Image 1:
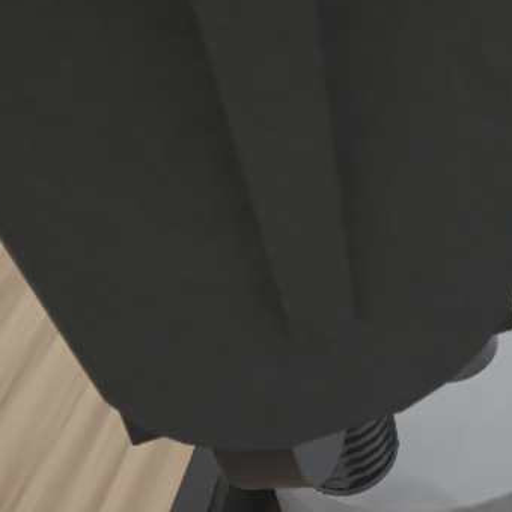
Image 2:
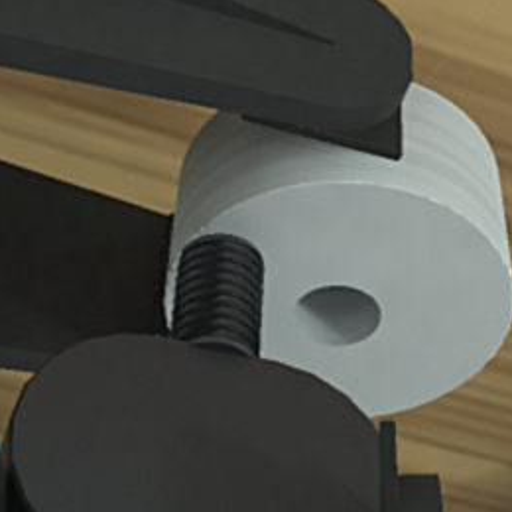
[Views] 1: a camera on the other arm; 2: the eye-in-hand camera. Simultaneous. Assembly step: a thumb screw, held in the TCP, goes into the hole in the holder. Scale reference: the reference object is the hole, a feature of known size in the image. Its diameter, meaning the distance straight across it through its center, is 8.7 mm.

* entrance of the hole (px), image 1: (450, 344)
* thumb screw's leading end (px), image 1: (349, 454)
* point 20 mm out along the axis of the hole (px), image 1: (431, 179)
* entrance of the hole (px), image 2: (336, 316)
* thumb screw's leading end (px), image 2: (221, 261)
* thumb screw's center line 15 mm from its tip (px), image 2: (210, 395)
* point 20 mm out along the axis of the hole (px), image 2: (337, 494)
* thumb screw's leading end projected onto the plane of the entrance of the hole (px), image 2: (223, 239)
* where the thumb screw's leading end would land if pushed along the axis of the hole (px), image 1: (354, 475)

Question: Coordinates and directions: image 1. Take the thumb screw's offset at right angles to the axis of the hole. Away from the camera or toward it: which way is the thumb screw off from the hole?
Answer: toward

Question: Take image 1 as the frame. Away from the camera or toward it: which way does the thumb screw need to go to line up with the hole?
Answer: away

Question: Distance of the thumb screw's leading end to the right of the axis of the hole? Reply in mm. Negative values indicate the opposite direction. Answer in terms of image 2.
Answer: -11.0

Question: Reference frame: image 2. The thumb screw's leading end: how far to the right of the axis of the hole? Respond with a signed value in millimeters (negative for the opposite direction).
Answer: -11.0
